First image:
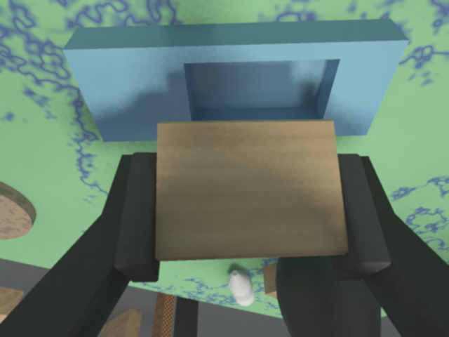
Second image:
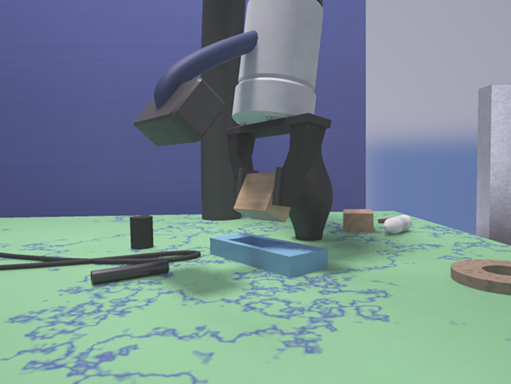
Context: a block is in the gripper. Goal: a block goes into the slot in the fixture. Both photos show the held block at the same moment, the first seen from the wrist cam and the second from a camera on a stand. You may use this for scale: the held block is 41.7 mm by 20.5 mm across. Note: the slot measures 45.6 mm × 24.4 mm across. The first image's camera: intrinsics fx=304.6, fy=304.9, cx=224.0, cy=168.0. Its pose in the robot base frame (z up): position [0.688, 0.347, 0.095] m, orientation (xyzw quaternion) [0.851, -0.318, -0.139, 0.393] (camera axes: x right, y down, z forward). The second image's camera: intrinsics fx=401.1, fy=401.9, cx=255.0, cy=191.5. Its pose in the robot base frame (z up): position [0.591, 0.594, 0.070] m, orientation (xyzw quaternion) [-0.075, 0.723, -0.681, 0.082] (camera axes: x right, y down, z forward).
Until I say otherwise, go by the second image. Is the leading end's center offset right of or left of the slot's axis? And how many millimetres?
1.6 mm right
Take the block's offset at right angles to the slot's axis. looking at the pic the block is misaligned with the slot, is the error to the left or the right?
to the right
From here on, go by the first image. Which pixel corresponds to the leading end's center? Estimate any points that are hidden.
[242, 133]
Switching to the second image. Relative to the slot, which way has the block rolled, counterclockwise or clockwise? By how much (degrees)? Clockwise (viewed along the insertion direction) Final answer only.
3° clockwise
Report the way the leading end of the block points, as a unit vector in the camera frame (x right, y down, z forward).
[-0.35, 0.91, -0.24]
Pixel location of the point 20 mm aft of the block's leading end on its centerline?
[267, 191]
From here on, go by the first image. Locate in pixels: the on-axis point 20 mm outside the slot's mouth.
[265, 139]
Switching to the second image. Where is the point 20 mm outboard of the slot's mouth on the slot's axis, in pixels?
[256, 215]
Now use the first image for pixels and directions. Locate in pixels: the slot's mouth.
[259, 96]
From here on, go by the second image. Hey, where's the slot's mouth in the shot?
[256, 241]
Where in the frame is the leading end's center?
[258, 215]
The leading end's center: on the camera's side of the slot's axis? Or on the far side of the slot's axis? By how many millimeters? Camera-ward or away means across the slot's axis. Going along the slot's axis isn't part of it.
7.0 mm to the camera's side
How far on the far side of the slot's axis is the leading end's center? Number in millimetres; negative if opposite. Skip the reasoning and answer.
-7.0
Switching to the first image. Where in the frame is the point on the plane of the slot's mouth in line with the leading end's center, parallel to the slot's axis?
[238, 88]
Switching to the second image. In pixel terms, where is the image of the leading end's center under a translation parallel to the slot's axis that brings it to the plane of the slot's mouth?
[258, 243]
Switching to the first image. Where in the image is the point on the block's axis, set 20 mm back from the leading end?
[245, 208]
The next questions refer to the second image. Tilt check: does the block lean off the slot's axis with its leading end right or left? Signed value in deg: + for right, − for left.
-21
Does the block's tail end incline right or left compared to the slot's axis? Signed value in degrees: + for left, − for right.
-21
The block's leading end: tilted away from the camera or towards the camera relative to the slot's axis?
towards
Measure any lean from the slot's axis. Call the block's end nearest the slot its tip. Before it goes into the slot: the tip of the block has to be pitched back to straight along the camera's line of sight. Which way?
Away from the lens
